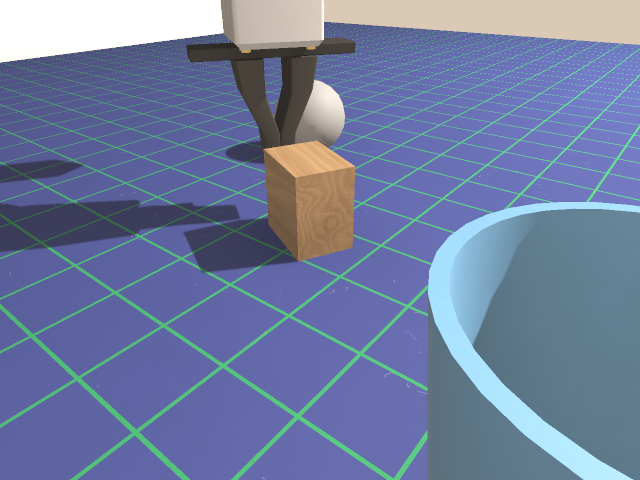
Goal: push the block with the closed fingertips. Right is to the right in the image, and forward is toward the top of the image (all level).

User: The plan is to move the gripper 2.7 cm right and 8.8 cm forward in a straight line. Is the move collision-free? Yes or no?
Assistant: No
